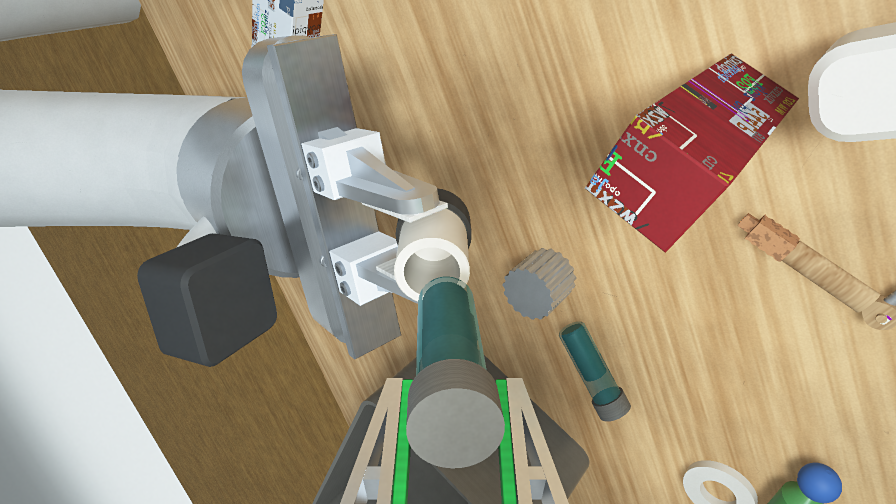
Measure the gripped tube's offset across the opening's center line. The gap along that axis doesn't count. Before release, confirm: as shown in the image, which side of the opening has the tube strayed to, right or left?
Right
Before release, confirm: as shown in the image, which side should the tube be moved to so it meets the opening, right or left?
Left
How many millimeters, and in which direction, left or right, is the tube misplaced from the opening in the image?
4 mm, right
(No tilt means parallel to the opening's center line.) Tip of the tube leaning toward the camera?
No
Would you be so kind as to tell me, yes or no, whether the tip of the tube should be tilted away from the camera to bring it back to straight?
No
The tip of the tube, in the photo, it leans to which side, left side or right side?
left
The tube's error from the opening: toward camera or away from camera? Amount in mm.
Away from camera, 2 mm.
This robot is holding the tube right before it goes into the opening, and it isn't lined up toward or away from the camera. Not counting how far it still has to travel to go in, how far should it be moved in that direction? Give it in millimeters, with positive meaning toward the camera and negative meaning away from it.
+2 mm
